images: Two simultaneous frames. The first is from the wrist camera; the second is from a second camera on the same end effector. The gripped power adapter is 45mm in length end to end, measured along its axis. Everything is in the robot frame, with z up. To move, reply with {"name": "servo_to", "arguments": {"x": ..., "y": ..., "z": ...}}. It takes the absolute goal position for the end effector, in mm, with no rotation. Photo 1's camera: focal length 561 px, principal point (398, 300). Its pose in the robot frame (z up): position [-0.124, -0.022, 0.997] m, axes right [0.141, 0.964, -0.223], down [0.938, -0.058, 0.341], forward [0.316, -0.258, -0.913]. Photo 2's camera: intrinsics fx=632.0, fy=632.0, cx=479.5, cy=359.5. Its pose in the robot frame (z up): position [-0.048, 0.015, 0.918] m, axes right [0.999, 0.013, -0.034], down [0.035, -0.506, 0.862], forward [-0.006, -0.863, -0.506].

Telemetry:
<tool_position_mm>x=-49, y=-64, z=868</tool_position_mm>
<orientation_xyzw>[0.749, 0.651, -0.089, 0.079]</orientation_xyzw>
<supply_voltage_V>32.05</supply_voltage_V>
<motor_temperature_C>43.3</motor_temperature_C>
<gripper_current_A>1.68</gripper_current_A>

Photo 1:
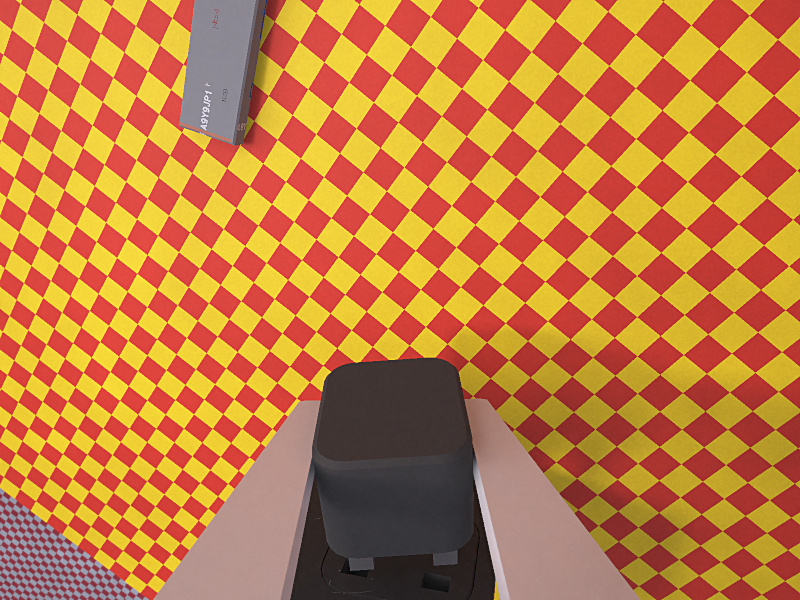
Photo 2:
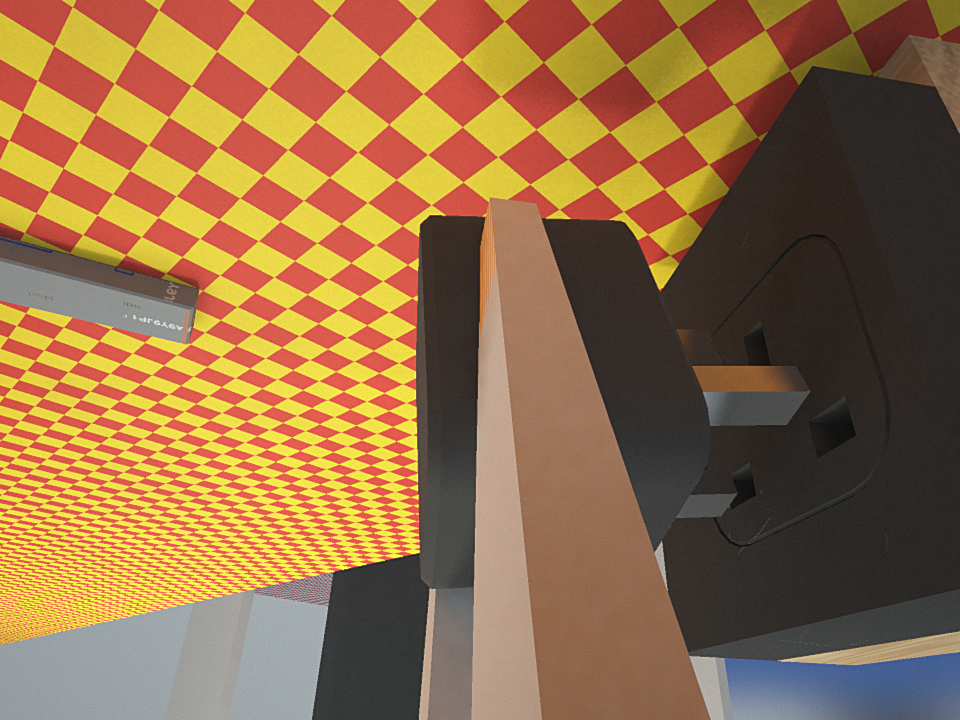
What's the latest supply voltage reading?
32.05 V
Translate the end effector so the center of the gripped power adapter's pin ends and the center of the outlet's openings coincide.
{"name": "servo_to", "arguments": {"x": -44, "y": -65, "z": 868}}
